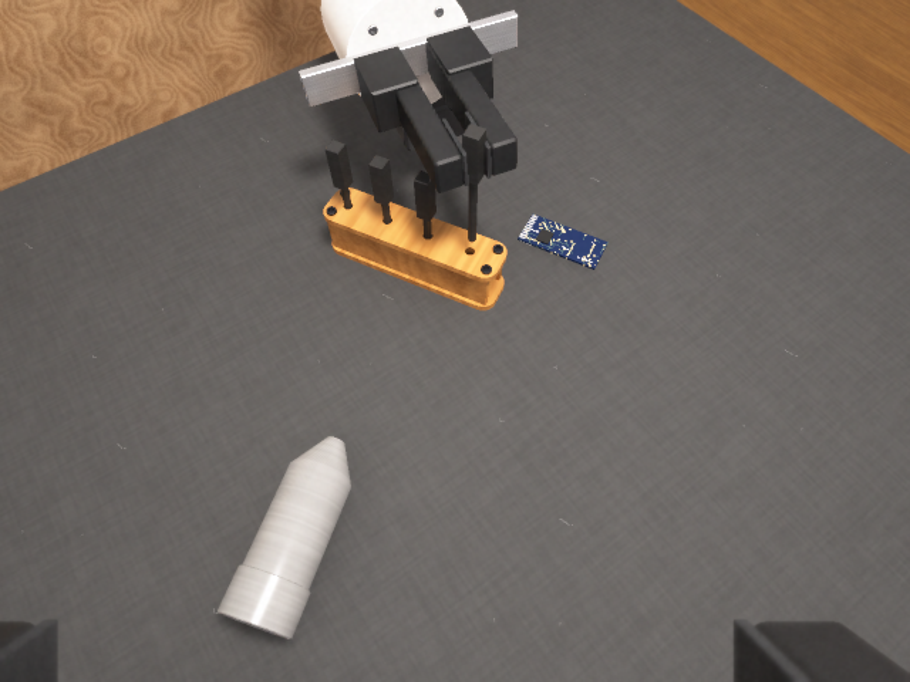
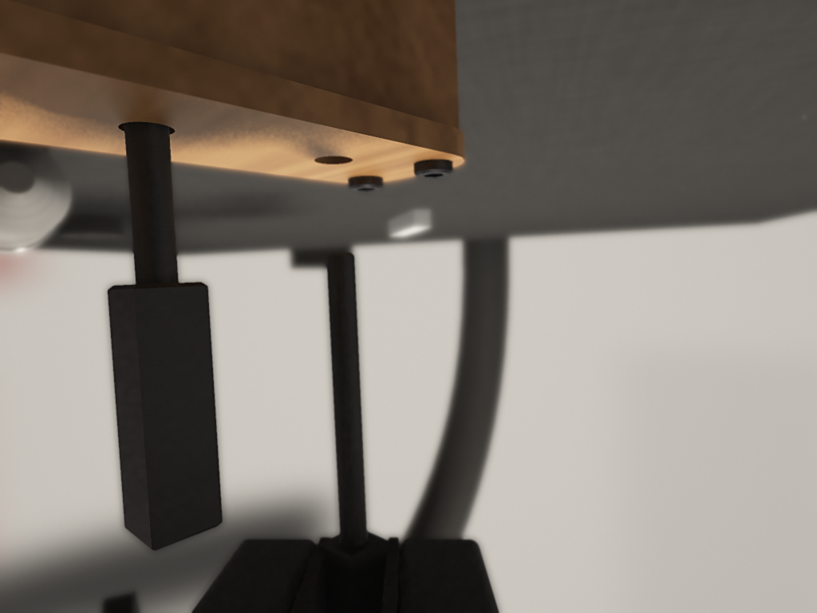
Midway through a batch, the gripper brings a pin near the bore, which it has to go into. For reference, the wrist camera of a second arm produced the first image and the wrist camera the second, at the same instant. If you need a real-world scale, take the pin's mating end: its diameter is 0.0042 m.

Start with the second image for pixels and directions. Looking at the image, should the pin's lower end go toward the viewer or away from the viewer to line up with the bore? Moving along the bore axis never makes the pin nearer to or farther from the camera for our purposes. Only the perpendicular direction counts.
toward
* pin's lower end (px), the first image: (472, 239)
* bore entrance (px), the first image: (469, 251)
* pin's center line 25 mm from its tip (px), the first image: (472, 205)
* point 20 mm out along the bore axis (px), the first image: (470, 226)
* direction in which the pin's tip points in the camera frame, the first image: [0.01, 0.51, 0.86]
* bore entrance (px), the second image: (333, 160)
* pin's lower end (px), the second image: (340, 253)
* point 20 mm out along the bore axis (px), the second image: (340, 304)
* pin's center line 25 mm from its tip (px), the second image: (348, 423)
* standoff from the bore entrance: 0.0128 m
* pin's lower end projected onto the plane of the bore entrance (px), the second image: (336, 164)
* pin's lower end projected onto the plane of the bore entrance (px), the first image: (471, 255)
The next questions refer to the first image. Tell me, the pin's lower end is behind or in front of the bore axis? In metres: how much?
0.0024 m in front
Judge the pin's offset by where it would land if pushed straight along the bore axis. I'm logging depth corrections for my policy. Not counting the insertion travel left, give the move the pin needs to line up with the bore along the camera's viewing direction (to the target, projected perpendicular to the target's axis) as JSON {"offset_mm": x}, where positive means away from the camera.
{"offset_mm": 2.4}
